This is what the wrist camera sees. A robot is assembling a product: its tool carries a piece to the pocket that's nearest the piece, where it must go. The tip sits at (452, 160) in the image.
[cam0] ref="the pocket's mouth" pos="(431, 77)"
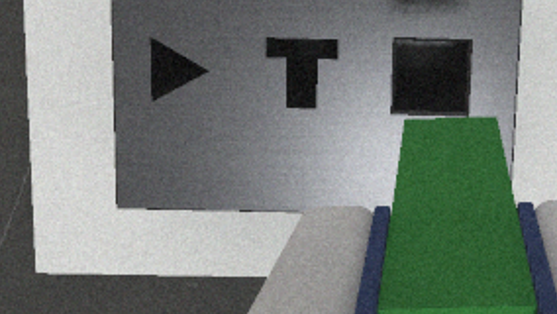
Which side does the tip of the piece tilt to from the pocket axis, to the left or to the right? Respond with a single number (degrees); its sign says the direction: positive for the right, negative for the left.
3
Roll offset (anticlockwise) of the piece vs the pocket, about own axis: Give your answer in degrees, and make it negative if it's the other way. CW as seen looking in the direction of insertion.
4
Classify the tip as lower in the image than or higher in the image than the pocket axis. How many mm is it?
0.0 mm
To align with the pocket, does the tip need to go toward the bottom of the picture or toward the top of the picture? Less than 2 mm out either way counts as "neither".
neither
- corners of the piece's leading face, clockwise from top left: (408, 121), (492, 118), (494, 199), (411, 201)
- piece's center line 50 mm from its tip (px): (456, 300)
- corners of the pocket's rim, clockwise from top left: (396, 40), (468, 43), (465, 113), (394, 111)
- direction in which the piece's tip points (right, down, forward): [0.02, -0.21, 0.98]
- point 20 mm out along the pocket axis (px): (435, 97)
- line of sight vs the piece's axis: 19 degrees
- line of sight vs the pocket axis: 13 degrees
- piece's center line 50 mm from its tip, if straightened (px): (482, 294)
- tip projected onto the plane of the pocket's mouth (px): (433, 77)
